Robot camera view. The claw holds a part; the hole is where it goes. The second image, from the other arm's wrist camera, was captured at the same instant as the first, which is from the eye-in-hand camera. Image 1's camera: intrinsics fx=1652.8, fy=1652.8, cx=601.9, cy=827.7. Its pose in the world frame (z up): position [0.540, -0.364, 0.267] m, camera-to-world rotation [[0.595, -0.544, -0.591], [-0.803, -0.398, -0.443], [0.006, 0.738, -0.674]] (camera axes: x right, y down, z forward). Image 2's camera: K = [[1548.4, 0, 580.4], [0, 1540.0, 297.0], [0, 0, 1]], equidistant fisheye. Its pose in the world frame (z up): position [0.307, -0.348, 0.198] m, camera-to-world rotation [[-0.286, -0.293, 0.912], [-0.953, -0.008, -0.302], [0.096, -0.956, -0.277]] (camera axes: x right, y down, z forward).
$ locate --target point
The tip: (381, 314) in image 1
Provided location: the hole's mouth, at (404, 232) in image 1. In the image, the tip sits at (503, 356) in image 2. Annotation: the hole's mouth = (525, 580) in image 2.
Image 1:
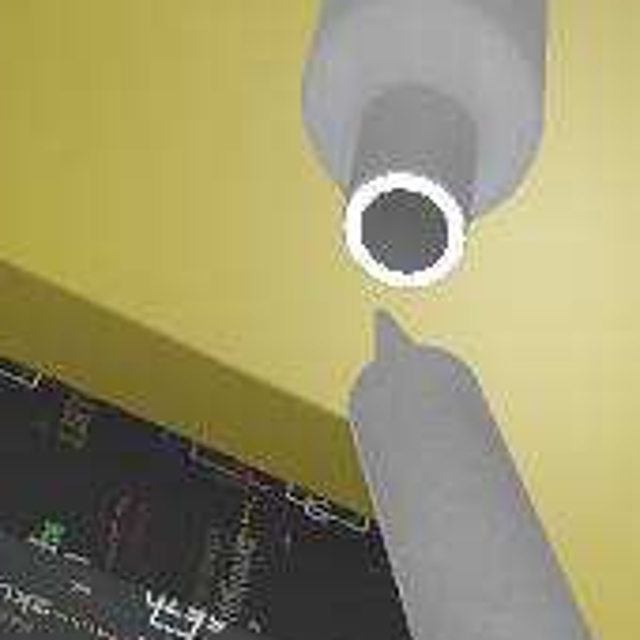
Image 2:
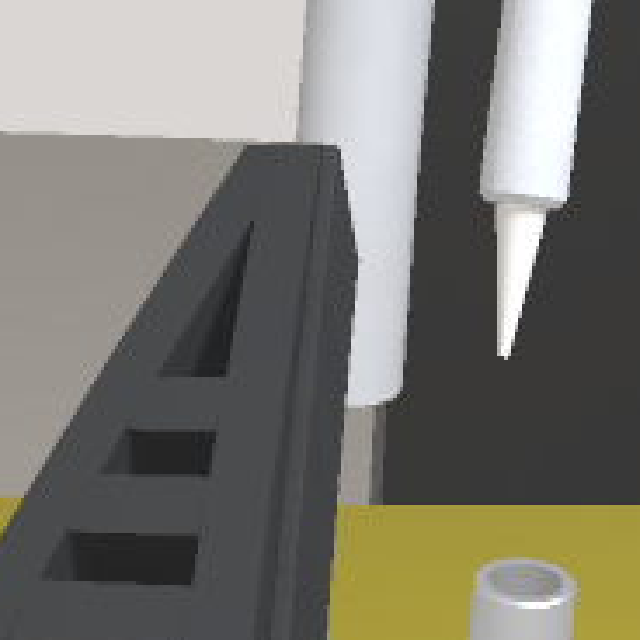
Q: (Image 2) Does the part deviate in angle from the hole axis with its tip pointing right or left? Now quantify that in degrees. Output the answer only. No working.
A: 2 degrees left

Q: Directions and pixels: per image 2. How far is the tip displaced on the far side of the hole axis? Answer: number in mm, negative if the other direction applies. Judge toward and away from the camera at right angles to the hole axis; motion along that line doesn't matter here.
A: 4.3

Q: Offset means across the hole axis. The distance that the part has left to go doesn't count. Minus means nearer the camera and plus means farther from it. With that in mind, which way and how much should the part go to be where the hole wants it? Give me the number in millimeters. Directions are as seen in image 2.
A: -4.3 mm

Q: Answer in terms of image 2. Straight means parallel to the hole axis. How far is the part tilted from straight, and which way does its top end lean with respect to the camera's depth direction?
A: 16 degrees, top end away from the camera

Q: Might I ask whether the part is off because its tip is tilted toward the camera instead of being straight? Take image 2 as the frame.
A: Yes

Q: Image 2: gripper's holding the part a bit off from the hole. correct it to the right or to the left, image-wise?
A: to the right

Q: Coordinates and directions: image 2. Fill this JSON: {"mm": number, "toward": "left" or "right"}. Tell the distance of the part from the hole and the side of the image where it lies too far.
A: {"mm": 4.8, "toward": "left"}
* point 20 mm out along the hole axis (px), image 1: (388, 342)
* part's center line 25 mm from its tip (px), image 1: (429, 446)
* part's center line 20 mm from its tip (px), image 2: (524, 185)
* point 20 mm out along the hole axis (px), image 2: (539, 424)
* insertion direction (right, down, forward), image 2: [-0.10, 0.96, 0.28]
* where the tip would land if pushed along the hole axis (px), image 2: (486, 560)
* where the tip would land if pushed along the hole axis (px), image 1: (404, 168)

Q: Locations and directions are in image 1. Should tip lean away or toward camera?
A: toward

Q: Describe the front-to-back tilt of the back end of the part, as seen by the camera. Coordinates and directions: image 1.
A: Leaning toward the camera
